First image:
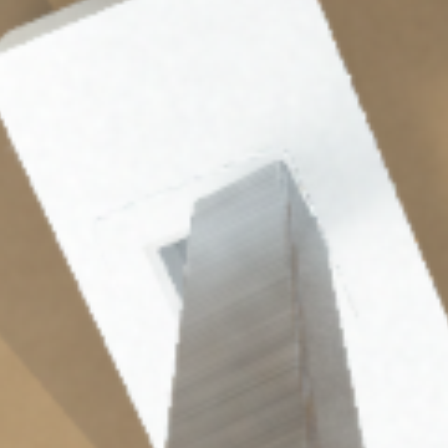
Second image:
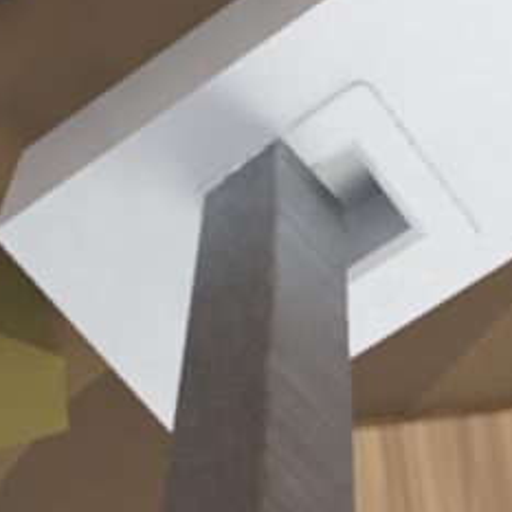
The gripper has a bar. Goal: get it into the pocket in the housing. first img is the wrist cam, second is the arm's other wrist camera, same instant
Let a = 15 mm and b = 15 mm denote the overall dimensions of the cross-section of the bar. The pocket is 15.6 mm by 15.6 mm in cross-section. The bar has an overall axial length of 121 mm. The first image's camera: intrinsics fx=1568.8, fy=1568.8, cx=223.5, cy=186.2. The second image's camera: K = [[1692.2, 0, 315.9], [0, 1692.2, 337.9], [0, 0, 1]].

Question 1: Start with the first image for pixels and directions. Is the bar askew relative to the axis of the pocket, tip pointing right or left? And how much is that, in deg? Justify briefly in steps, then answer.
Tip at [259, 225]
50 mm back along its center line: [264, 343]
If it were straight, that would be at [264, 343]
The difference has a component of 0.0 px right
At about 8.81 px/mm, that's 0.0 / 8.81 = 0.0 mm
Its back end leans asin(0.0 / 50) = 0° that way
=> 0°
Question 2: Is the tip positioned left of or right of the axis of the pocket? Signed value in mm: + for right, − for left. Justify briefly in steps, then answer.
Tip at [259, 225], pocket at [226, 279]
Gap along the axis ≈ 0.4 mm
Pushed straight in, it lands at [259, 224]
Its miss has a component of 33.4 px right
Scale that way ≈ 6.88 px/mm
Offset = 33.4 / 6.88 = 4.9 mm
=> +4.9
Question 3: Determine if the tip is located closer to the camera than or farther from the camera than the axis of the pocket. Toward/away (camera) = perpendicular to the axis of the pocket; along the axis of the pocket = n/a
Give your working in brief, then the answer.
The first image: tip at [259, 225], pocket at [226, 279]
The second image: tip at [274, 204], pocket at [338, 221]
Let g be the gap along the axis, d the offset away from the first image's camera, and s the offset to the right in the first image
s ≈ 4.9 mm
In the first image it looks -7.9 mm out along the axis: 0.3 g + 0.95 d - 0.03 s = -7.9
In the second image it looks -2.6 mm out along the axis: 0.43 g - 0.18 d - 0.89 s = -2.6
Solving: g = 0.6 mm, d = -8.4 mm
=> closer
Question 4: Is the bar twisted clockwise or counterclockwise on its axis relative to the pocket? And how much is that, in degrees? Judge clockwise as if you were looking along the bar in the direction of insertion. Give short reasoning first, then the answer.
Across its tip, its midline runs from [213, 247] to [306, 202]
Matched to the pocket, that would run from [211, 244] to [307, 205]
So it's rolled about 4° counterclockwise
=> counterclockwise, 4°
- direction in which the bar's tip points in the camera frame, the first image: [0.01, -0.25, 0.97]
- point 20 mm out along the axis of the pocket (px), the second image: [340, 284]
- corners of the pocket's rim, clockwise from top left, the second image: [262, 209], [351, 151], [413, 232], [325, 288]
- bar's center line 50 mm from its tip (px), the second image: [265, 382]
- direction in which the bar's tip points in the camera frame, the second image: [0.00, -0.49, 0.87]
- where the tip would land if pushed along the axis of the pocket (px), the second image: [274, 203]
